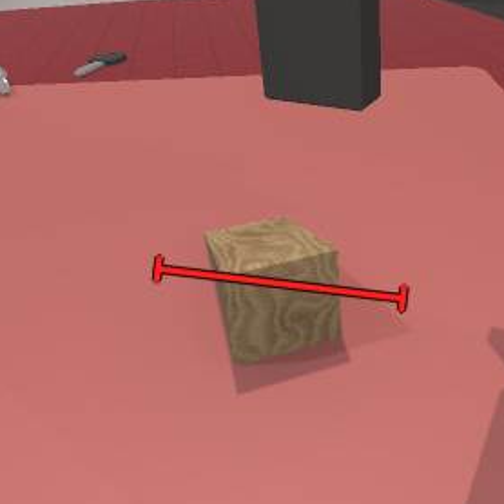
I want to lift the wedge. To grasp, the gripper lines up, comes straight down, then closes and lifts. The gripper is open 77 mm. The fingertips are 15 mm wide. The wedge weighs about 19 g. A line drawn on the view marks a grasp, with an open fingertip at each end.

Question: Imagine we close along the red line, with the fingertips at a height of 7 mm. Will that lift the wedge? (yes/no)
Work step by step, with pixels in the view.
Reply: Open fingertips: (157, 268) and (402, 298)
Way in: clear.
The fingers overlap it by 20 mm from their tips.
Width at the pads: 43 mm
Once gripped, the pads press on it about 5° from head-on.
Weight: about 19 g
Center of mass: (267, 271), 4 mm horizontally from the middle of where it's gripped
The pads can hold that.
Answer: yes
